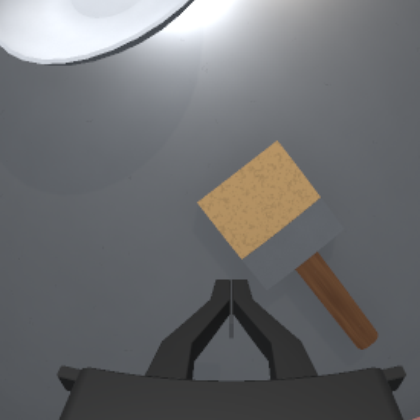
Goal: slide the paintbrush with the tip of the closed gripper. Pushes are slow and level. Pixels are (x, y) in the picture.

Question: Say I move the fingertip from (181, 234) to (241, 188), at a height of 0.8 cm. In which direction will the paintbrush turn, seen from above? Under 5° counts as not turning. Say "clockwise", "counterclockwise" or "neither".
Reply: clockwise
